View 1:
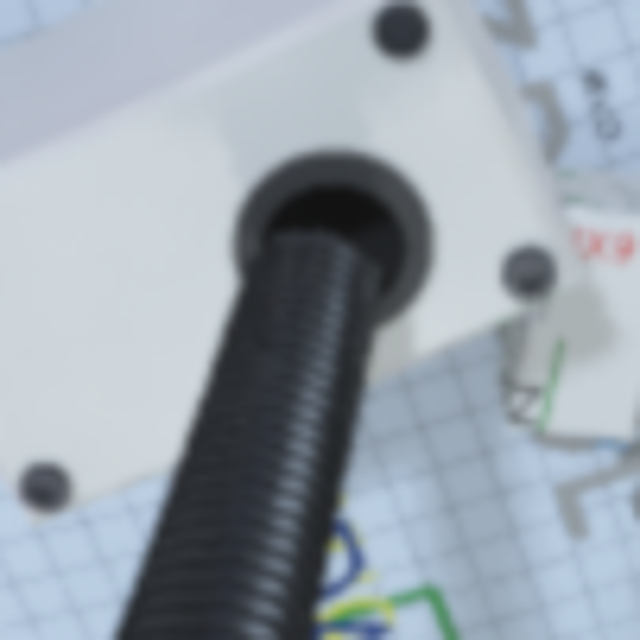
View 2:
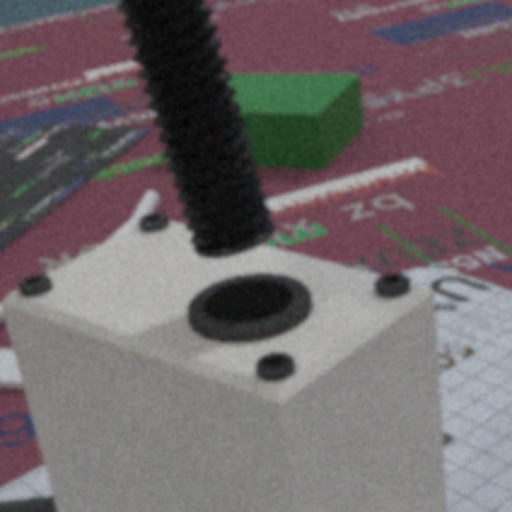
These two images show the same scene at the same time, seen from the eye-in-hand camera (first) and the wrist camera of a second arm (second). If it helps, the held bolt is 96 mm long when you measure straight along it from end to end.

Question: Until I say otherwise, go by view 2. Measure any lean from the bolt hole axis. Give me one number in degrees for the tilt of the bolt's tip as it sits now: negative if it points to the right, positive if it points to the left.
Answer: -8°

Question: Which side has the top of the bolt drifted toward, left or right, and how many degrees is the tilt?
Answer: Left, 8°

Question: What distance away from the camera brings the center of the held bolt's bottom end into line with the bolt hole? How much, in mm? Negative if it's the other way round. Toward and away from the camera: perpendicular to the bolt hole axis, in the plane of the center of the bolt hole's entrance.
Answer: -2.2

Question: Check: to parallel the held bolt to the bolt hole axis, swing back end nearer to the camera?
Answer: Yes

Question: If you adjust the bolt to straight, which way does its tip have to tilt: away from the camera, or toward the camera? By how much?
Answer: Away from the camera, 5 degrees

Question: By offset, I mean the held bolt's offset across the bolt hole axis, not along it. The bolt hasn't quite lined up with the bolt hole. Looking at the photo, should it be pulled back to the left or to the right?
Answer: It should be pulled back to the right.

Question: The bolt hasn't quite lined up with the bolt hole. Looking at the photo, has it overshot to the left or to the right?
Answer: It has overshot to the left.
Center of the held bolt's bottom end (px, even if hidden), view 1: (311, 290)
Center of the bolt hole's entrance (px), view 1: (333, 250)
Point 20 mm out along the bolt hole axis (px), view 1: (333, 323)
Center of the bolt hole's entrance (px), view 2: (248, 300)
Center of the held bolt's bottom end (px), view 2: (235, 241)
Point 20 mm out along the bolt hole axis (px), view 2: (233, 200)
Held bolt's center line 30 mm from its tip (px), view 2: (186, 81)
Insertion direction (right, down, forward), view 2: [0.12, 0.85, 0.52]
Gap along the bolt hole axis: 11.2 mm
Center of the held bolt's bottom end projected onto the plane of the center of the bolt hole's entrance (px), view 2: (243, 295)
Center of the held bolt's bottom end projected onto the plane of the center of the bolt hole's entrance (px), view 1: (312, 251)
